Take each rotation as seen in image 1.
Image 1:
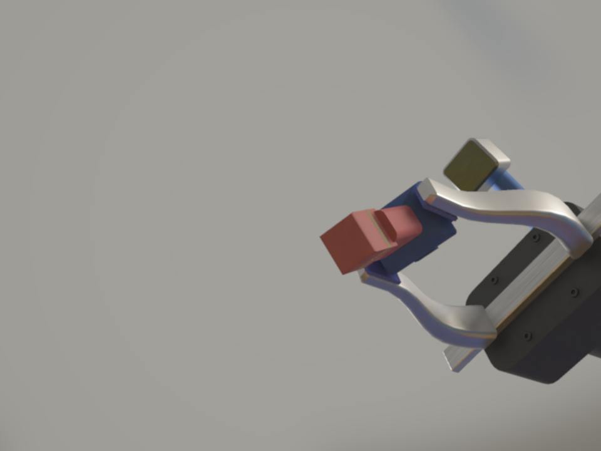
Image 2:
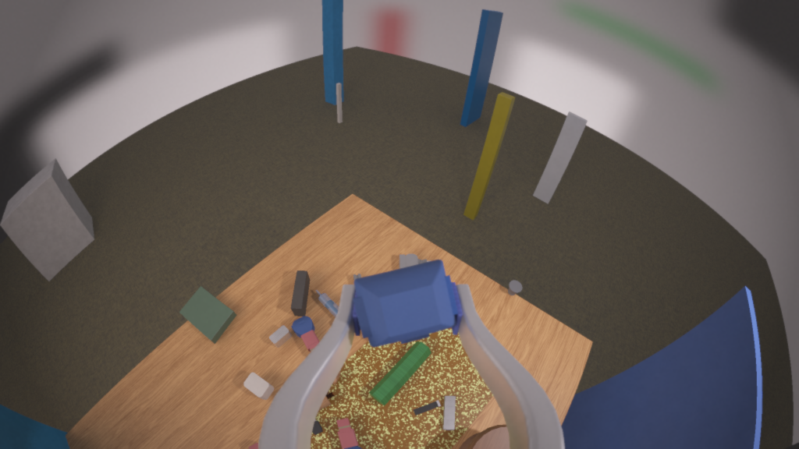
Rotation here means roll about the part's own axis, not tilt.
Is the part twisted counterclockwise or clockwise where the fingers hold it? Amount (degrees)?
13 degrees clockwise
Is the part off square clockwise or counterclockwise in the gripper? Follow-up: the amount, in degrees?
13 degrees clockwise
